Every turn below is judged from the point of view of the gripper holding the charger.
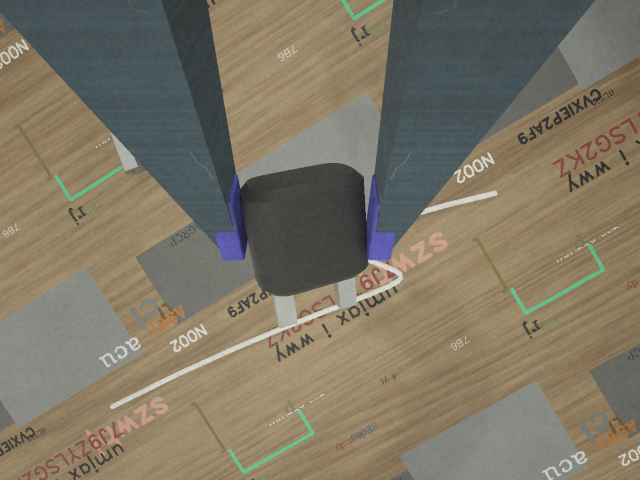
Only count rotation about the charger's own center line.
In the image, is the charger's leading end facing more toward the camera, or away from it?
away
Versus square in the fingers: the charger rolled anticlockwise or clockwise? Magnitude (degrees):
21.3° anticlockwise
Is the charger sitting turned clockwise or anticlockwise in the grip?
anticlockwise
